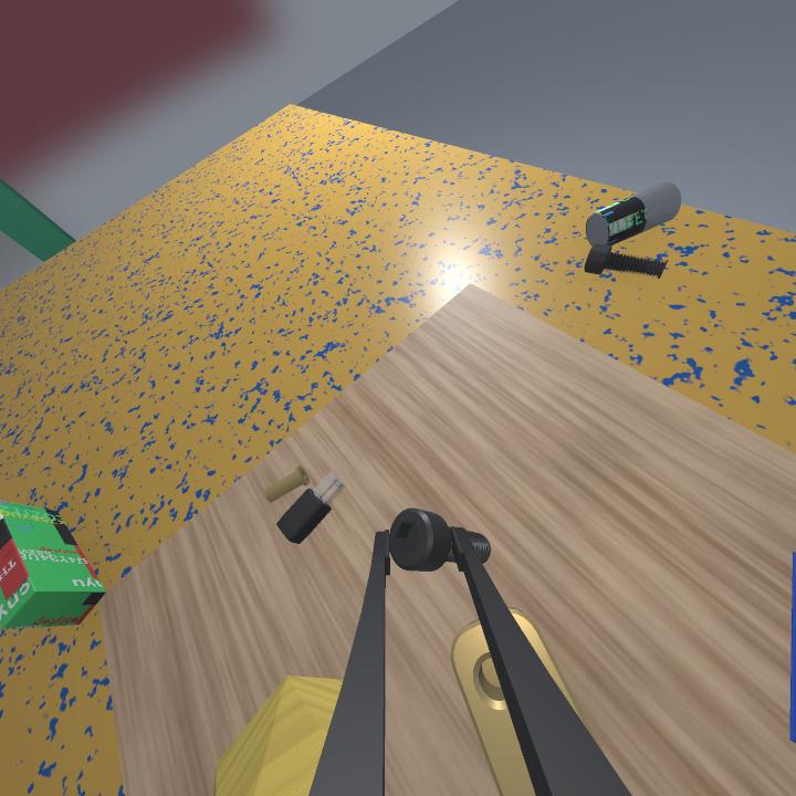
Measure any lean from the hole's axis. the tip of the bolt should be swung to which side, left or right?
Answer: left
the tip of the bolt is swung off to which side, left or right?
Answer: right
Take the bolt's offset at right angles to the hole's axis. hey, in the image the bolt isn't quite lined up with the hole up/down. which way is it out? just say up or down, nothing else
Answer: up
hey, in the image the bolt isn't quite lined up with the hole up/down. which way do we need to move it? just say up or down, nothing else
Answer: down
